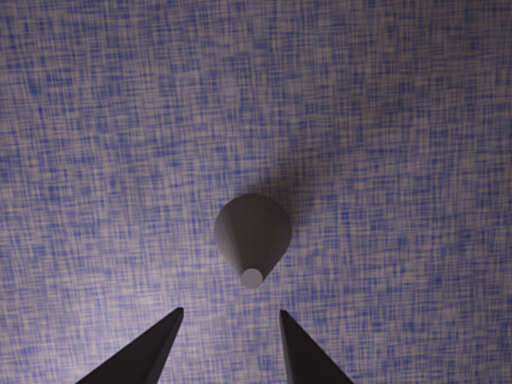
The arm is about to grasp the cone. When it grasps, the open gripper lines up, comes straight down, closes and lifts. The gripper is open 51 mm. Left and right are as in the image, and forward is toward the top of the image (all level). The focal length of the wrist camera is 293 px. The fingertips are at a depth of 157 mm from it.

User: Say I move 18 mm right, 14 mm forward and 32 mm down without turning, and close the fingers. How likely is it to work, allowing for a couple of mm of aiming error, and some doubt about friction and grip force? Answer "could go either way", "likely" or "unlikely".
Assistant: likely
